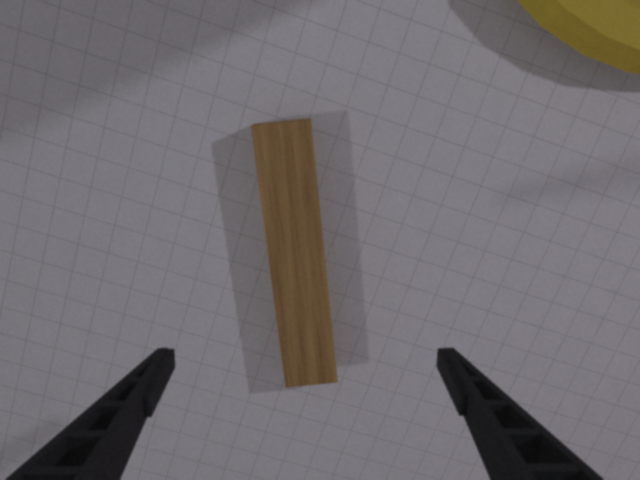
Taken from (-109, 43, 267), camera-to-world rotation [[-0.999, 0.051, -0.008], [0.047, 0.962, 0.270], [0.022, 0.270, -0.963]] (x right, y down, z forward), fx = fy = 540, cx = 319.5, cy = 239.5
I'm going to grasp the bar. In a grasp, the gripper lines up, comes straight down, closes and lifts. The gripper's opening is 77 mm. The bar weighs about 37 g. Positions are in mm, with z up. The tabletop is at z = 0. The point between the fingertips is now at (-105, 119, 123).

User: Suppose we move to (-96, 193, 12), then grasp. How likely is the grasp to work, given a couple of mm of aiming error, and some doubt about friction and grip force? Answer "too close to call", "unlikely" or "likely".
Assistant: too close to call

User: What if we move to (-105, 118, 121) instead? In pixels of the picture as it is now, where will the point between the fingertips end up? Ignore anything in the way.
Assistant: (306, 349)

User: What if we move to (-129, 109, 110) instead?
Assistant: (379, 305)

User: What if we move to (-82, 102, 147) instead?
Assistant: (205, 345)

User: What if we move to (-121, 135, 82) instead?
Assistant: (351, 341)

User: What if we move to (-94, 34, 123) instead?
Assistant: (245, 56)

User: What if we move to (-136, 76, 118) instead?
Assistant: (406, 204)

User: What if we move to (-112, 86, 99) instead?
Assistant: (323, 227)

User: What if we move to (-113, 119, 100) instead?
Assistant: (329, 323)
